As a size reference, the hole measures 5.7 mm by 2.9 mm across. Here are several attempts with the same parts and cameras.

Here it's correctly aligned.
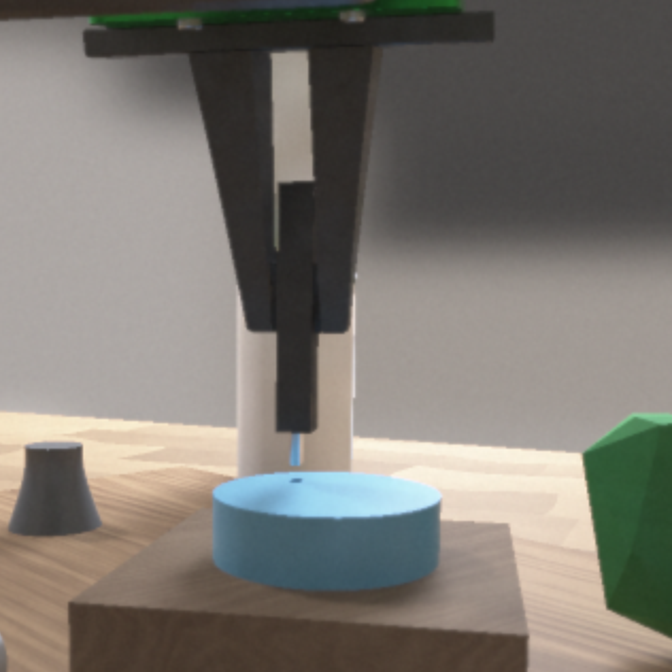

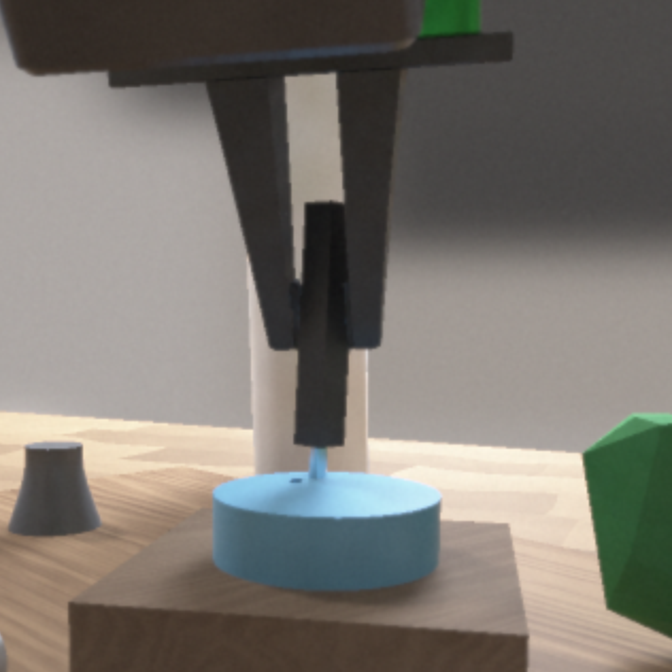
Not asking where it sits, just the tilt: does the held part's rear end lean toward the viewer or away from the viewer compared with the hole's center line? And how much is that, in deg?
1° away

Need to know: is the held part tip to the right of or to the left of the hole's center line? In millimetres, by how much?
5.4 mm right
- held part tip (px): (317, 477)
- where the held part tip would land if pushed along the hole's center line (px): (317, 478)

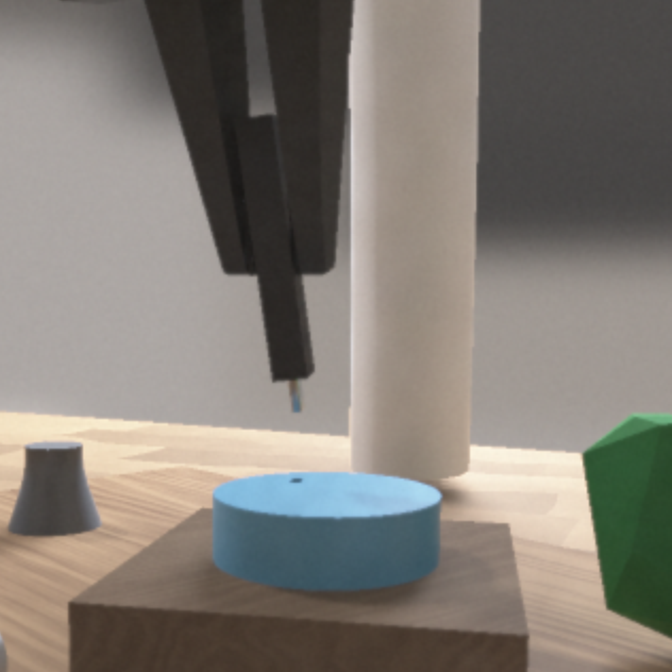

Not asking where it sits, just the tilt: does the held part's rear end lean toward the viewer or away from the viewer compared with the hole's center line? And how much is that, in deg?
6° toward

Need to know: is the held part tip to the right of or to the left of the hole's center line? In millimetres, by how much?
0.4 mm right
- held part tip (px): (298, 410)
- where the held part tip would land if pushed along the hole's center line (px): (297, 484)

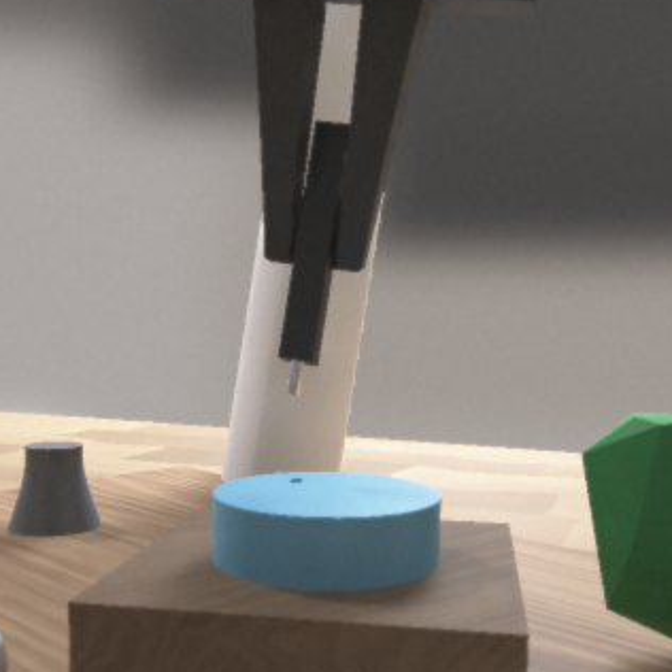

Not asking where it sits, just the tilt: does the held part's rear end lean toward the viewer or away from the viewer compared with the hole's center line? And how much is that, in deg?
8° away

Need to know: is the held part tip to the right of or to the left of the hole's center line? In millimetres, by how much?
1.0 mm left
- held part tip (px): (293, 394)
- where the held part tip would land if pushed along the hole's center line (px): (292, 478)

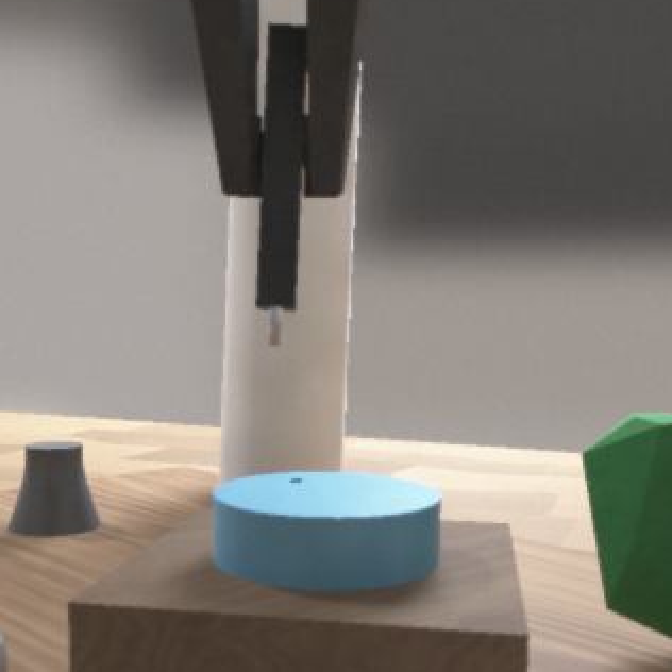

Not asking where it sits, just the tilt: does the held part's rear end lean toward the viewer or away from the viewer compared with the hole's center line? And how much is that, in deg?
5° away

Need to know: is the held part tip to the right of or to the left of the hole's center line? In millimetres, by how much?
5.4 mm left
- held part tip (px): (274, 346)
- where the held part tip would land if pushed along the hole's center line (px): (273, 500)

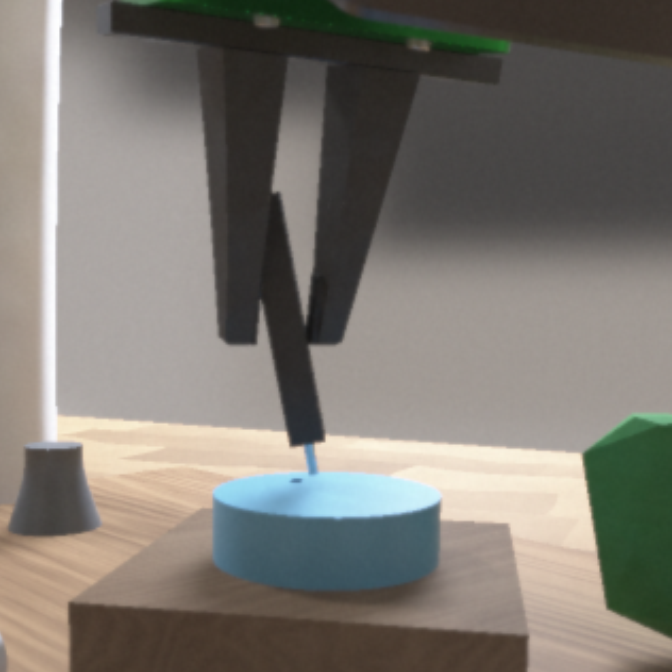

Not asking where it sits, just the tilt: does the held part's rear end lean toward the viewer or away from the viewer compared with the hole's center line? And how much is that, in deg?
4° toward

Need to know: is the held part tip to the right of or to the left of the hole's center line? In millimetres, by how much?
4.4 mm right
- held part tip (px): (313, 472)
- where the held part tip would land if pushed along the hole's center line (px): (313, 481)

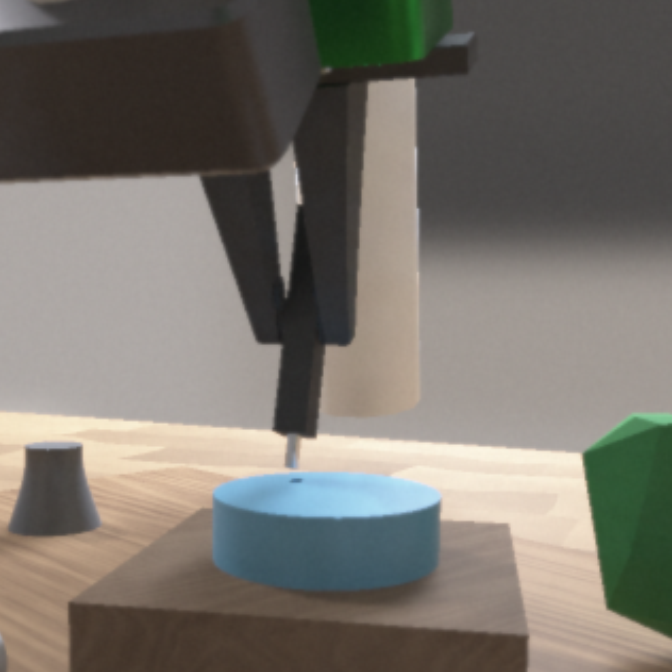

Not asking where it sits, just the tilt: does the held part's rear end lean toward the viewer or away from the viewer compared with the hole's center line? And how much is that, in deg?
15° away

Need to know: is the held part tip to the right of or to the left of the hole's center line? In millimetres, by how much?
1.3 mm left
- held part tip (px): (291, 467)
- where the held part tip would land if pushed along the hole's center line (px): (291, 479)

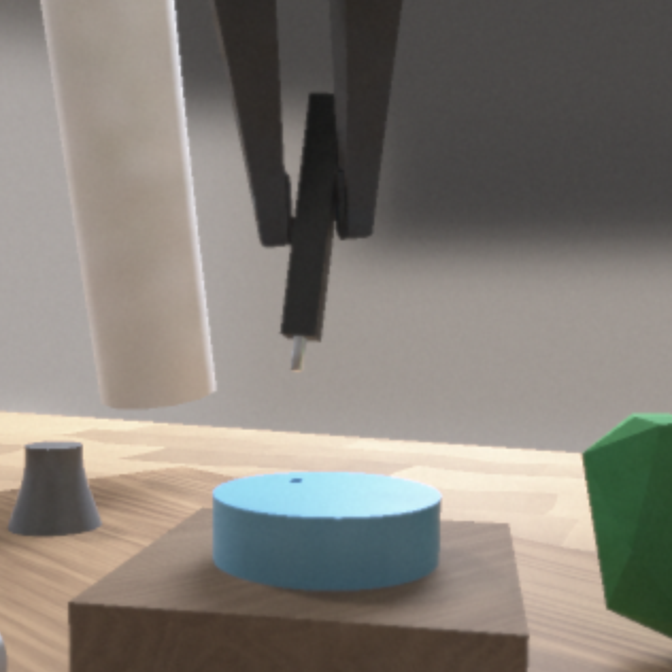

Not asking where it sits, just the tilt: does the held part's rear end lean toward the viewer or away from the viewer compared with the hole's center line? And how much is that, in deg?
8° away

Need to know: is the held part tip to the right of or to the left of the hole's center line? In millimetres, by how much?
0.1 mm left
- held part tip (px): (296, 370)
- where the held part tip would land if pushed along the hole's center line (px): (295, 480)
